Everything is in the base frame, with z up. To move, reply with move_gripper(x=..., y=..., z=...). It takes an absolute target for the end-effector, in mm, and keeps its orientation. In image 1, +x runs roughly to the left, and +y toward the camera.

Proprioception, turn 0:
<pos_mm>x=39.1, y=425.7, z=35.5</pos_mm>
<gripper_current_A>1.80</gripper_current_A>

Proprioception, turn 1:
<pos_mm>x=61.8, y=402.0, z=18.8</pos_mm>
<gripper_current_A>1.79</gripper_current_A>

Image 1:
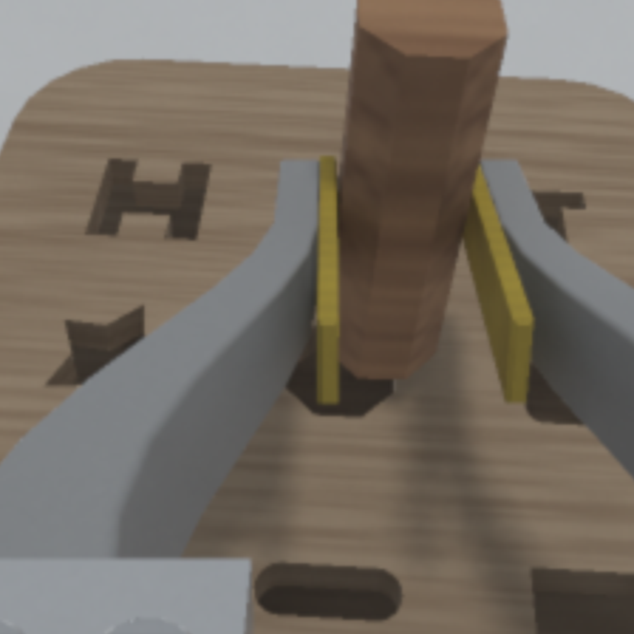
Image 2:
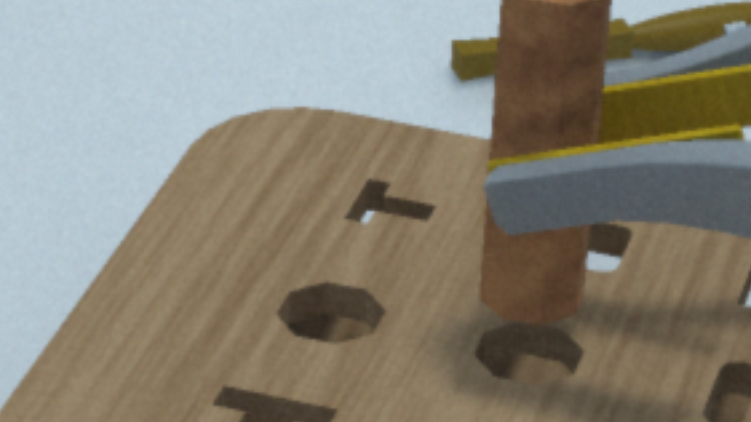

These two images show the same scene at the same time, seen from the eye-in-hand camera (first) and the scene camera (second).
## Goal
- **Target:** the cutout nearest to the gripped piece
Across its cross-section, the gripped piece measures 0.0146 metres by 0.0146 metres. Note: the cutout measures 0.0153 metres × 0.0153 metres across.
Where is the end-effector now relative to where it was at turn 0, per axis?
x=22.7, y=-23.7, z=-16.7
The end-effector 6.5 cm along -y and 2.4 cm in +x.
move_gripper(x=85.8, y=337.0, z=18.8)
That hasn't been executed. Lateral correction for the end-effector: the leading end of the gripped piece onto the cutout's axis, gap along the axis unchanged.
move_gripper(x=66.8, y=403.4, z=18.8)
